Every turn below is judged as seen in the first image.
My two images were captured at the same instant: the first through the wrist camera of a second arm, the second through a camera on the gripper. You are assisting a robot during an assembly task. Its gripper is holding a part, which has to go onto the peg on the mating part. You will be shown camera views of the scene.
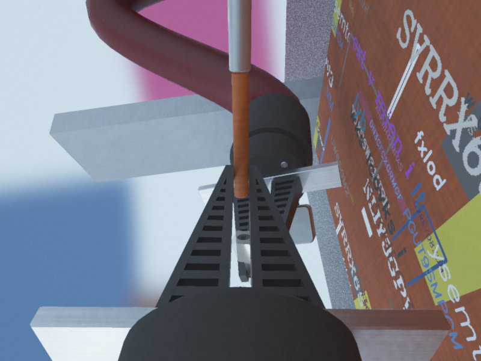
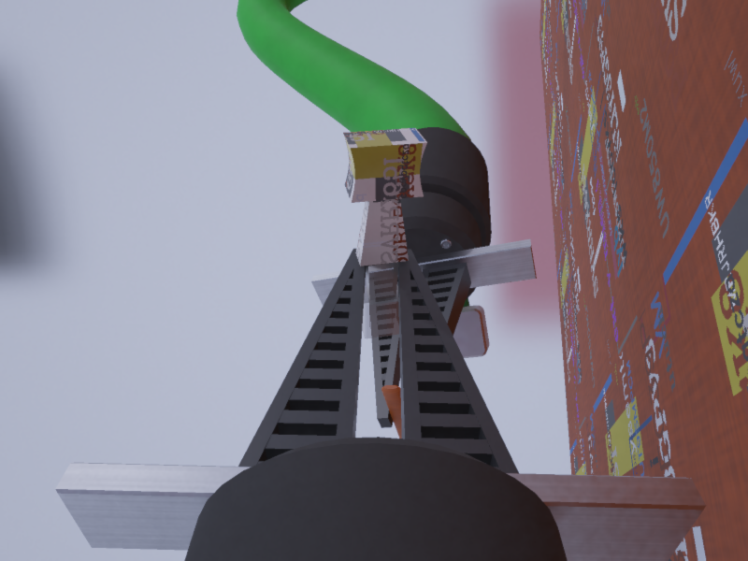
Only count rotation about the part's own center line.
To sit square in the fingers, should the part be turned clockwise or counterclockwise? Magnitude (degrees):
Counterclockwise, 13 degrees
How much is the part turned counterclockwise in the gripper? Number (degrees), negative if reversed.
-13
